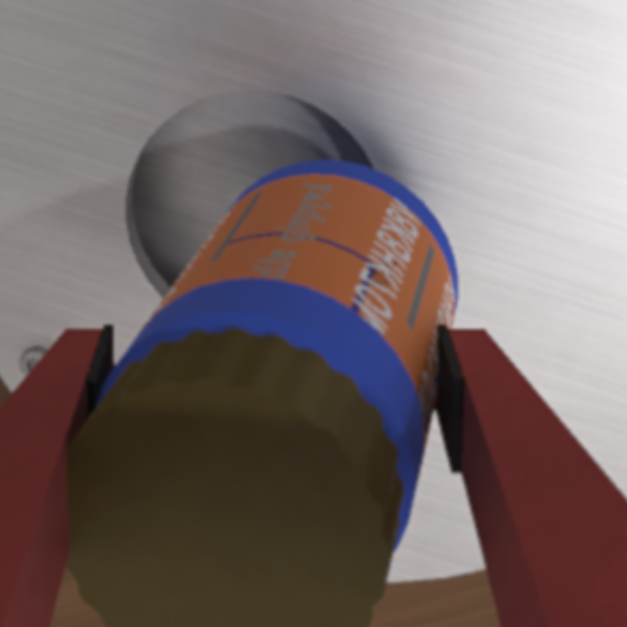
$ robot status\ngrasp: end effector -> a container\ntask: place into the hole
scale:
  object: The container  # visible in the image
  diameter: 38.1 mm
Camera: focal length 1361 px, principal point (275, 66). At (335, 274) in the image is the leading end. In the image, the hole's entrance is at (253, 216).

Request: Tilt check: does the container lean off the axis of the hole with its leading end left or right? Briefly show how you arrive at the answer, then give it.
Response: Leading end at (335, 274)
50 mm back along its center line: (260, 438)
If it were straight, that would be at (309, 432)
The difference has a component of 45.5 px left
At about 8.51 px/mm, that's 45.5 / 8.51 = 5.3 mm
Its back end leans asin(5.3 / 50) = 6° that way, so its leading end points right
=> right

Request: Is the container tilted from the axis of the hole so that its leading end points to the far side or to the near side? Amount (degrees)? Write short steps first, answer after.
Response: If it were straight, the container would be seen about 22° from end-on
It's seen about 25° from end-on
Its back end leans 25 - 22 = 3° to the far side, so its leading end points to the near side
=> near side, 3°

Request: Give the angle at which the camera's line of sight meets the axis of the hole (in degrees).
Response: 20°

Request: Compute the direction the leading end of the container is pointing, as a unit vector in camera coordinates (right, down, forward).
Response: [0.22, -0.25, 0.94]

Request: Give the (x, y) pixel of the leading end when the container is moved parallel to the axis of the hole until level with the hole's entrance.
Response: (340, 237)

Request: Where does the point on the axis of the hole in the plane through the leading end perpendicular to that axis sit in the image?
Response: (241, 251)
